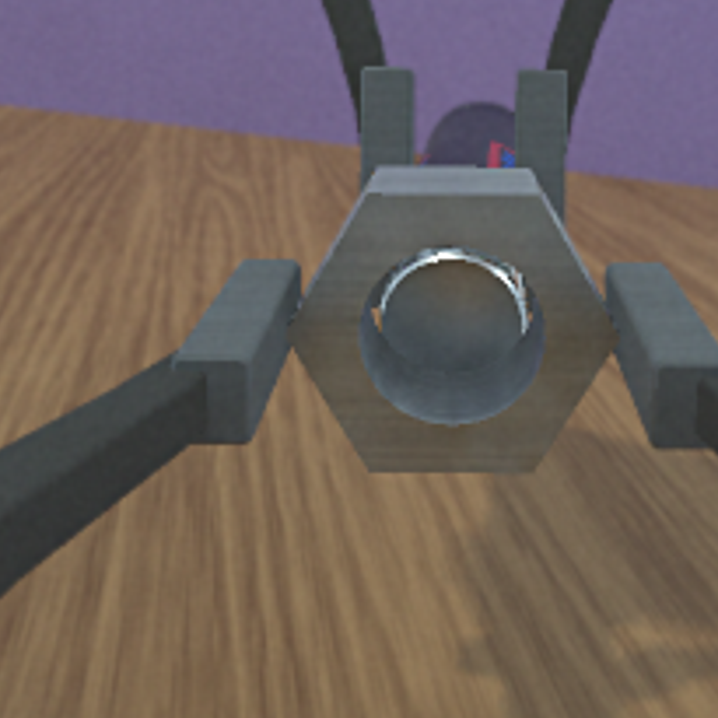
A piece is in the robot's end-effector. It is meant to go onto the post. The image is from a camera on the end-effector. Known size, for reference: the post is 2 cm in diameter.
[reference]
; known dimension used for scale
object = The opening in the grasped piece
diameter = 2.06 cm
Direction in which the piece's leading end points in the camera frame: [0.01, -0.20, 0.98]
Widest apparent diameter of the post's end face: 141 px
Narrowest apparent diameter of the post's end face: 134 px
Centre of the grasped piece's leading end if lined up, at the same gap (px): [450, 336]
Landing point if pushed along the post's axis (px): [454, 285]
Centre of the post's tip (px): [451, 327]
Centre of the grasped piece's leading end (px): [452, 293]
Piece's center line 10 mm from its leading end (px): [452, 318]
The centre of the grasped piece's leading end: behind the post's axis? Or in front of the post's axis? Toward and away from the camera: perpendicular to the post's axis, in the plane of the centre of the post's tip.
In front
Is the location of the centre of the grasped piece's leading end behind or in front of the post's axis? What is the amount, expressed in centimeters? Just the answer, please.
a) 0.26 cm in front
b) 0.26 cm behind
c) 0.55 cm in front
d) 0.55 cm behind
c
